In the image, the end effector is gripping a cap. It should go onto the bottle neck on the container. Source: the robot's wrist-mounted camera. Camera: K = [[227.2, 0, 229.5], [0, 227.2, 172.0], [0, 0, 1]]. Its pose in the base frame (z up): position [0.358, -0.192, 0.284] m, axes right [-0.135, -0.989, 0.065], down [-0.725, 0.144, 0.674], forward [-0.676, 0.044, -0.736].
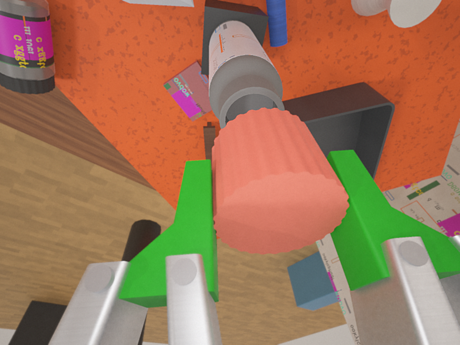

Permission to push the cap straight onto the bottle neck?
Yes. It's lined up and straight, so slide it straight on.
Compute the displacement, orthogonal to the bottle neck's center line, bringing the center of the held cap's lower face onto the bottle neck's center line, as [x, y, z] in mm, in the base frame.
[0.2, 0.0, 0.0]
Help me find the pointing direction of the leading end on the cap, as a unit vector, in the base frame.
[0.00, 0.00, -1.00]
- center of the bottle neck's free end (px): [252, 120]
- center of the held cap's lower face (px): [261, 153]
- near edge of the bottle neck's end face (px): [244, 90]
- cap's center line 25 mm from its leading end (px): [278, 215]
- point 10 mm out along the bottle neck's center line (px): [256, 133]
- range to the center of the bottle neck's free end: 9.2 cm
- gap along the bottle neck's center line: 21 mm
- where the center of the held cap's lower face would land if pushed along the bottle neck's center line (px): [252, 120]
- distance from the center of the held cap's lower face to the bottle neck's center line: 0 mm
